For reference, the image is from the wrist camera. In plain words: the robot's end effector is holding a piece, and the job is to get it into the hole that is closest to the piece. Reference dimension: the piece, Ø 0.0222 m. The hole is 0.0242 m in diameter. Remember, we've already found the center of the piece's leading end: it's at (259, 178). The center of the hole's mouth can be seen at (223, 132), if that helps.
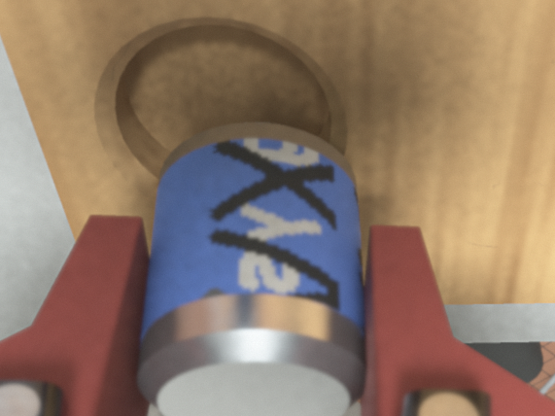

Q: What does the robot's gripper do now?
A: Swing the piece's tail end 4° left and 10° to the near side, pivoting on its leading end. Shift the piece 5 mm left and 4 mm to the near side. Then push it straight in.
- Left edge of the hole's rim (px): (111, 114)
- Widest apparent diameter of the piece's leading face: 159 px
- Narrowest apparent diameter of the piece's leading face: 103 px
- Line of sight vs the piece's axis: 50°
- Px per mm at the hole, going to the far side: 7.3
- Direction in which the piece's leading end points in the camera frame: [-0.06, -0.84, 0.53]
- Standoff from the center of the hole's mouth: 2 mm
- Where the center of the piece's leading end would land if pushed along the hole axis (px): (260, 167)
